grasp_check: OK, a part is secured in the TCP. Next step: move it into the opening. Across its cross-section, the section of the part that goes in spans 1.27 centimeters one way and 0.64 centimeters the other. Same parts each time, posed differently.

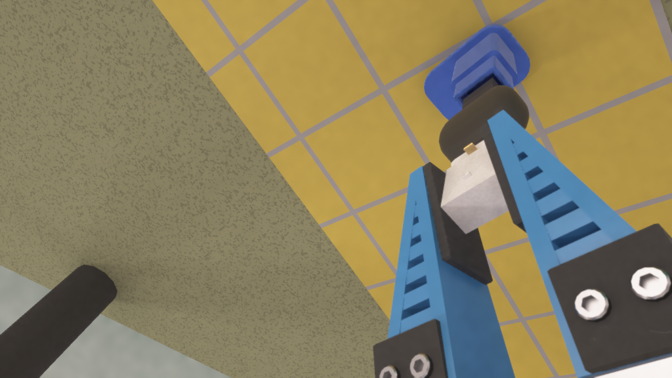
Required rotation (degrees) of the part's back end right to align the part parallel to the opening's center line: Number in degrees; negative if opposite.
0
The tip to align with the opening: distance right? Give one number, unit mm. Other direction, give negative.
0
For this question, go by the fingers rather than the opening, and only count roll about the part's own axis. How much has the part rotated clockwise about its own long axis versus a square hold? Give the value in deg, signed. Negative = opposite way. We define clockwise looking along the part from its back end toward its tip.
0
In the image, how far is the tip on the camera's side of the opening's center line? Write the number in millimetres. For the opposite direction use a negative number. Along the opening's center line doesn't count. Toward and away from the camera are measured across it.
0
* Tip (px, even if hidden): [483, 94]
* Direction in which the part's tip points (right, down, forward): [0.28, -0.52, 0.81]

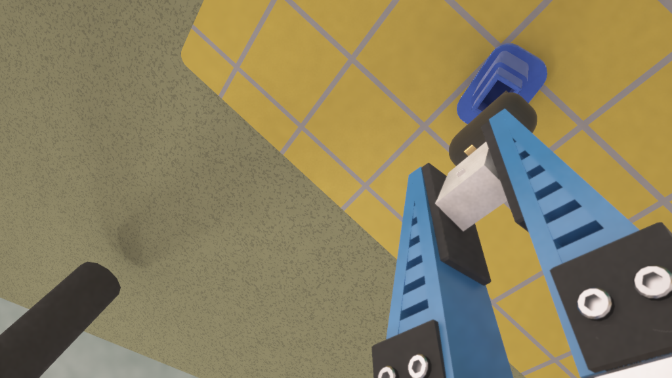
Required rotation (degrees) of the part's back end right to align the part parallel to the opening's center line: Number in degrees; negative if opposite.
0
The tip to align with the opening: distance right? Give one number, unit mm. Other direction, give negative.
-2
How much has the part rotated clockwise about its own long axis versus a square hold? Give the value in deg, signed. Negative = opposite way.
-7
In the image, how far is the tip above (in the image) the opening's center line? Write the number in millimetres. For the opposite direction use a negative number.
+4
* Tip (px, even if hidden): [498, 108]
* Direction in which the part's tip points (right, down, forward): [0.38, -0.44, 0.82]
